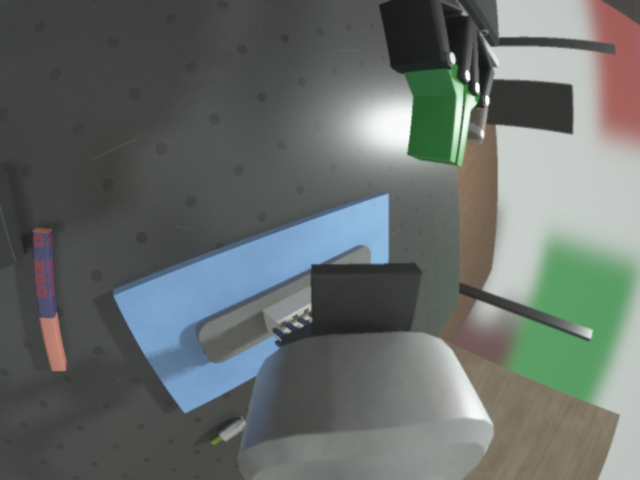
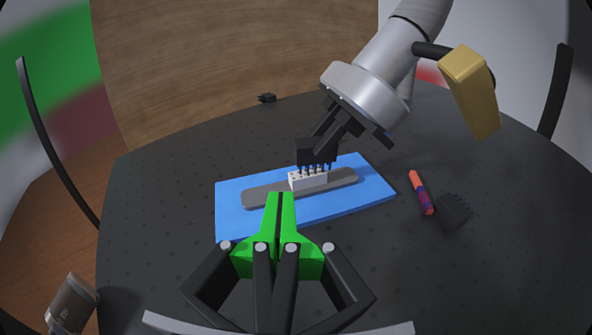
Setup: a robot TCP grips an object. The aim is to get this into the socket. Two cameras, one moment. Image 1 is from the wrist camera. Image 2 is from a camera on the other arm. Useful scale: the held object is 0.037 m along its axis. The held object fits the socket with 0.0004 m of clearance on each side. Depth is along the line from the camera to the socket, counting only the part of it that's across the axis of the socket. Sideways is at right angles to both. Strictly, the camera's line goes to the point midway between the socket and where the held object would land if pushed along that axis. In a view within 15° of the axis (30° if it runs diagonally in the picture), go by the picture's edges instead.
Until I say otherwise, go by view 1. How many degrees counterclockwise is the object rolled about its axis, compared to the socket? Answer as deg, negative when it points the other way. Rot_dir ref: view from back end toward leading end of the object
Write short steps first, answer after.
Across its leading end, its midline runs from (273, 336) to (322, 314)
Matched to the socket, that would run from (274, 339) to (322, 311)
So it's rolled about 6° clockwise
So: -6
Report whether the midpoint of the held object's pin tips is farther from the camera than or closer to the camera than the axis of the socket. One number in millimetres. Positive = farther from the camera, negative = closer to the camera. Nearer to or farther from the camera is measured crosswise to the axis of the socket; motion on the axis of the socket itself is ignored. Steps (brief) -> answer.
View 1: leading end at (299, 325), socket at (307, 317)
View 2: leading end at (314, 169), socket at (307, 172)
Let g be the gap along the axis, d the offset away from view 1's camera, and s the offset downward in view 1
s ≈ 6.3 mm
In view 1 it looks -0.8 mm out along the axis: 0.76 g + 0.65 d - 0.02 s = -0.8
In view 2 it looks 7.2 mm across the axis (right is positive): -0.78 d + 0.62 s = 7.2
Solving: g = 2.7 mm, d = -4.2 mm
So: -4.2
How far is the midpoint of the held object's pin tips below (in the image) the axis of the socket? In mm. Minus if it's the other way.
6.3
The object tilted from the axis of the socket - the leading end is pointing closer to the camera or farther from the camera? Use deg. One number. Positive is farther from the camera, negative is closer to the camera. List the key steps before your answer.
Leading end at (299, 325)
10 mm back along its center line: (310, 331)
If it were straight, that would be at (310, 333)
The difference has a component of 1.2 px closer to the camera
At about 1.15 px/mm, that's 1.2 / 1.15 = 1.0 mm
Its back end leans asin(1.0 / 10) = 6° that way, so its leading end points farther from the camera
So: 6
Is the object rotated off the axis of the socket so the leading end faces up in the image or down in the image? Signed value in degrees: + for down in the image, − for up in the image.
4
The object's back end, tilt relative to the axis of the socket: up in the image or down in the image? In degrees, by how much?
up, 4°
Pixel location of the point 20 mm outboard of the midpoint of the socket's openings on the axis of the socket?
(330, 333)
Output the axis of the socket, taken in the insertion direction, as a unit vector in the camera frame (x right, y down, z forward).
[-0.65, -0.24, 0.72]
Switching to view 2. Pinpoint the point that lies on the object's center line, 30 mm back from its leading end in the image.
(315, 147)
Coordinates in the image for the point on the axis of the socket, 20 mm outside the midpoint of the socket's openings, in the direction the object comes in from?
(307, 157)
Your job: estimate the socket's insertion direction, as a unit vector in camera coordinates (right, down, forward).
[0.05, 0.80, 0.60]
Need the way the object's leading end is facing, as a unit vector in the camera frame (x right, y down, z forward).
[0.01, 0.72, 0.69]
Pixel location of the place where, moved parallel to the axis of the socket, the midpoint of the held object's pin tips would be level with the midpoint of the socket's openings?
(314, 170)
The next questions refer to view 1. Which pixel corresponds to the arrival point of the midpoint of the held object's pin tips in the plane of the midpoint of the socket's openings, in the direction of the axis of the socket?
(296, 323)
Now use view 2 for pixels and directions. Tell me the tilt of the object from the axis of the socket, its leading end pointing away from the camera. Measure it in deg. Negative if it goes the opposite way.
7
